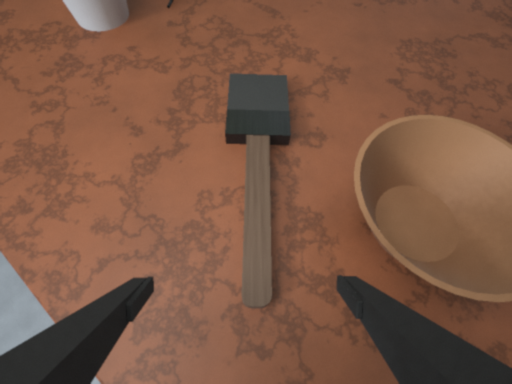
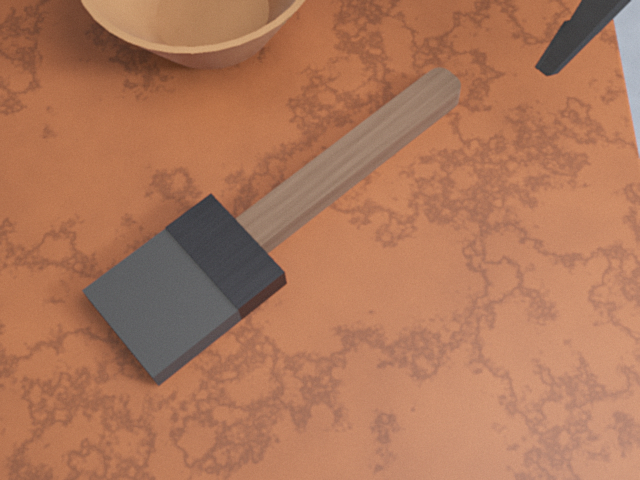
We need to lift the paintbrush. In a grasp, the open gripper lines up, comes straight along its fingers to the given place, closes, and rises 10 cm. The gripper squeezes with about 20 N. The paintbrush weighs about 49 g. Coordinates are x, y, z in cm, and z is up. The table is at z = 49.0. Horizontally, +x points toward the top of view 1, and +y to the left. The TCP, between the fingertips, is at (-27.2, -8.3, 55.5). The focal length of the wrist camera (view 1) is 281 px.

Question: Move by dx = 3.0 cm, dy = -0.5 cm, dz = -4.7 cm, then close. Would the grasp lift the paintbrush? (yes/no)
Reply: no

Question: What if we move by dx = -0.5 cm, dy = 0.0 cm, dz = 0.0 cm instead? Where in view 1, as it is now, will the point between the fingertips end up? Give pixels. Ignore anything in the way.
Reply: (246, 296)

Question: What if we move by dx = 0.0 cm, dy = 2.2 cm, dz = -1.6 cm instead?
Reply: (200, 289)

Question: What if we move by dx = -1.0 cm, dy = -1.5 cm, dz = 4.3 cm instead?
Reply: (300, 293)
